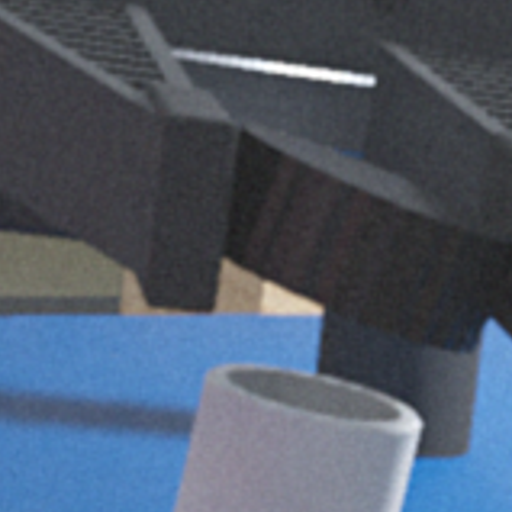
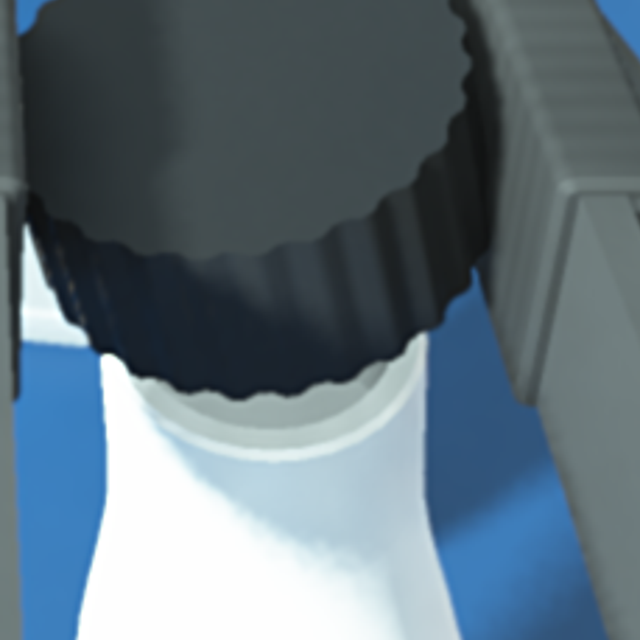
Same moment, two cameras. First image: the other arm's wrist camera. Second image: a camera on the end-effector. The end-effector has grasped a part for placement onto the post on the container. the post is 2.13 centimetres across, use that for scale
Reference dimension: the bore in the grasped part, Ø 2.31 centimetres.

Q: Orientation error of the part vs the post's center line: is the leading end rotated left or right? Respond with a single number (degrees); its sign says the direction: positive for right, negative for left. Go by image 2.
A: 9

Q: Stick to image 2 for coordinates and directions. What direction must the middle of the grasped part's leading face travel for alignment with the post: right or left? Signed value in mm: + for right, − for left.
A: -0.1

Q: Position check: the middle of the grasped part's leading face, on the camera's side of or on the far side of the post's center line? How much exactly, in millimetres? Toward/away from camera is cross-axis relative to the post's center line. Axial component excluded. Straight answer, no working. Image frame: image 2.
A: Camera's side, 0.3 mm

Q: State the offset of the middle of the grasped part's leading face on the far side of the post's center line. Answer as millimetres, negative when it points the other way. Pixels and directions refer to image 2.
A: -0.3

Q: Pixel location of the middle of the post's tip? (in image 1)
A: [314, 394]

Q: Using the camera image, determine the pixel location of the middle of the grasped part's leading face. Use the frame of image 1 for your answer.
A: [337, 292]

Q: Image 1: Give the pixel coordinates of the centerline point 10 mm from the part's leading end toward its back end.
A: [377, 197]

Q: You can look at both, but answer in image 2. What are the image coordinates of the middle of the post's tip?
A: [261, 316]

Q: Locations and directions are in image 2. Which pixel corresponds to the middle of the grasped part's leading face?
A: [259, 205]

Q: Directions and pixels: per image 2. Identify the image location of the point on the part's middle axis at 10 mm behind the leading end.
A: [230, 88]

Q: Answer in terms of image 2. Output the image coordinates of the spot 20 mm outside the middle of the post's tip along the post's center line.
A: [255, 86]

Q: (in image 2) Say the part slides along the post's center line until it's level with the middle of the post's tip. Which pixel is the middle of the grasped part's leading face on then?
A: [262, 319]

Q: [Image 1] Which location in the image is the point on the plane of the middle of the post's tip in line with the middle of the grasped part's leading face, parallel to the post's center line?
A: [313, 394]
